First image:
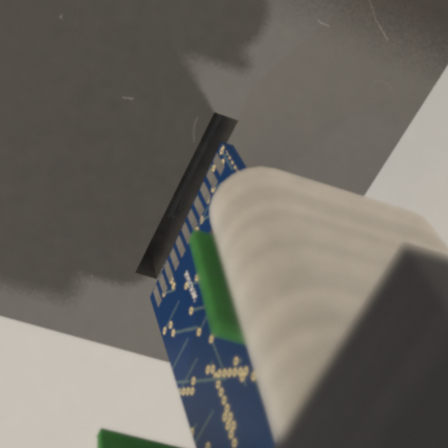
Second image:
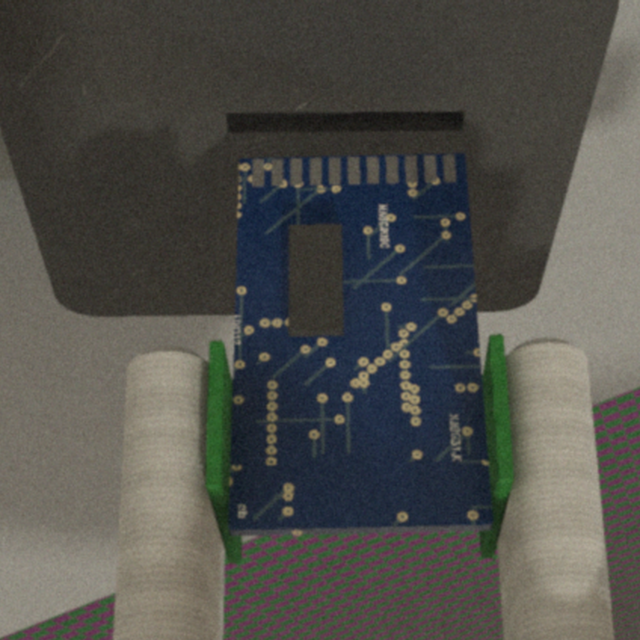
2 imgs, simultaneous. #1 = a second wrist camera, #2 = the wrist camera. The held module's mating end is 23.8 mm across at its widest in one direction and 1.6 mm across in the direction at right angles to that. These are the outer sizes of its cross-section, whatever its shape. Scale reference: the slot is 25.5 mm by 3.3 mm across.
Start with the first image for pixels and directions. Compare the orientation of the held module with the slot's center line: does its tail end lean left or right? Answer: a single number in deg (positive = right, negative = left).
4
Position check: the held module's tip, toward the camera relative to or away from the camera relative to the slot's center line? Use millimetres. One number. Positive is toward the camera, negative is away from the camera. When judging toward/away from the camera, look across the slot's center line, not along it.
-0.6
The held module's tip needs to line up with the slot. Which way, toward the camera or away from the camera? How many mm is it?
0.6 mm toward
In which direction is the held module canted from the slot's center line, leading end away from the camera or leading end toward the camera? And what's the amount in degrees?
2° toward
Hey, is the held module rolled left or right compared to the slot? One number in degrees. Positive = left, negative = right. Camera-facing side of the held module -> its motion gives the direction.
2
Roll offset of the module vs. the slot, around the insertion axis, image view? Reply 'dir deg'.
ccw 2
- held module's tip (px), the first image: [188, 224]
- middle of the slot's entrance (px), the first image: [183, 200]
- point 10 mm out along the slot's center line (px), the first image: [195, 240]
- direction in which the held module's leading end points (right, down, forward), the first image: [-0.10, -0.56, 0.83]
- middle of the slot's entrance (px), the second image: [345, 122]
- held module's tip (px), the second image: [352, 159]
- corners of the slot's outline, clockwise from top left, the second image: [225, 112], [465, 111], [462, 130], [227, 132]
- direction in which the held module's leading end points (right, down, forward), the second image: [-0.02, -0.87, 0.50]
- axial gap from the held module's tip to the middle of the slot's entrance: 5.1 mm
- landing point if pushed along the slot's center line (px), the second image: [351, 120]
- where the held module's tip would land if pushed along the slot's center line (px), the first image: [183, 205]
